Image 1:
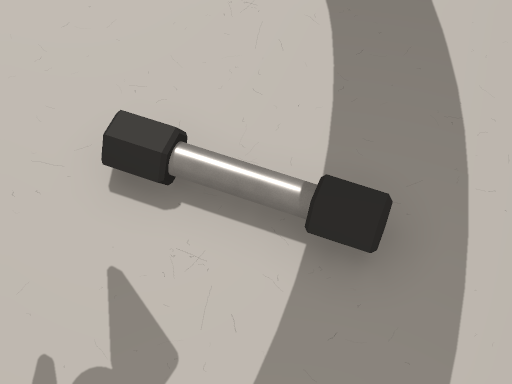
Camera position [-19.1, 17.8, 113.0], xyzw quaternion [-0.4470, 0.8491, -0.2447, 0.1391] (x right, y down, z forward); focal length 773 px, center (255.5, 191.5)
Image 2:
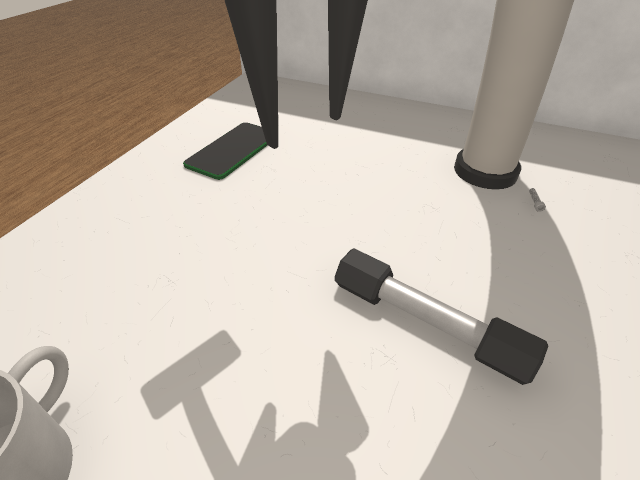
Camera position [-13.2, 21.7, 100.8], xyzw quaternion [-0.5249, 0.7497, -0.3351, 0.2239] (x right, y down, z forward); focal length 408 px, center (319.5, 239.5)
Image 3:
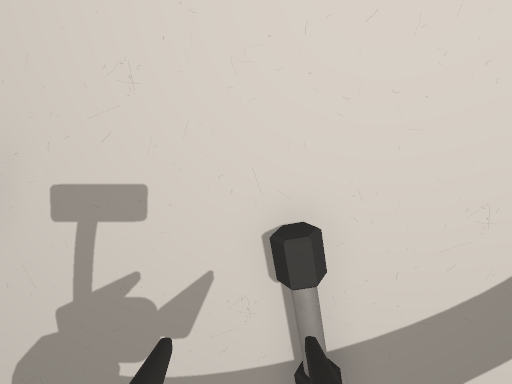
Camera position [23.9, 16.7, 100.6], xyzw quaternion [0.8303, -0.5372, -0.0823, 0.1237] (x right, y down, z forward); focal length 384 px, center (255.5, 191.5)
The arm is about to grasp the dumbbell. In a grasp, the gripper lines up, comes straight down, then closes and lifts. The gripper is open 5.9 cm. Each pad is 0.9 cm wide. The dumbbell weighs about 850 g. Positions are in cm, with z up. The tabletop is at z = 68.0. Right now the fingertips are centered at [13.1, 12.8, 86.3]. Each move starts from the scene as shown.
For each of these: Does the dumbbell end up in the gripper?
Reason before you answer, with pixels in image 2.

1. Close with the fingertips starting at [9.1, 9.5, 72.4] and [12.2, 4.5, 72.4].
Open fingertips: [354, 282] and [386, 248]
Their height above the table: 4.4 cm
Way in: clear.
Between the pads: nothing. They close 0.5 cm short of it.
Answer: No

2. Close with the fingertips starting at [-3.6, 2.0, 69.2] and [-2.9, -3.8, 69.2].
Open fingertips: [499, 396] and [549, 367]
Their height above the table: 1.2 cm
Way in: clear.
The fingers overlap it by 2.7 cm from their tips.
They meet a corner or a slope.
That's too steep for friction to hold.
Answer: No
